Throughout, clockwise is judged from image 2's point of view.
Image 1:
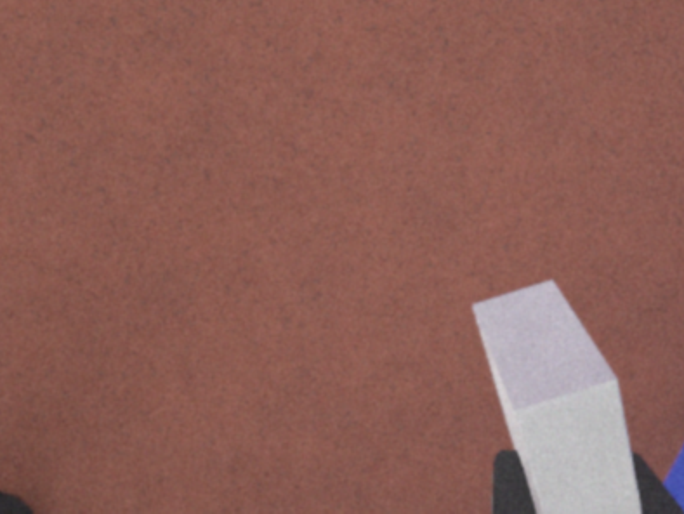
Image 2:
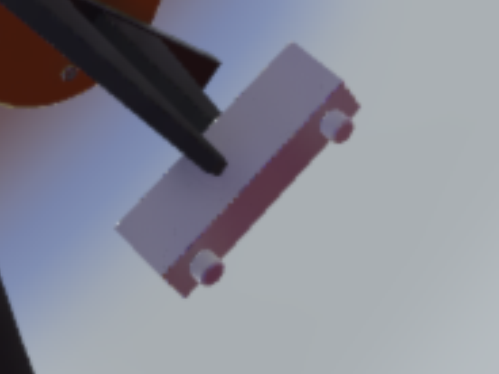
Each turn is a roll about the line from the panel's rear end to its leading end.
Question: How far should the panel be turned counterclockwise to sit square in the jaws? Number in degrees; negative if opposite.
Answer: 17.0
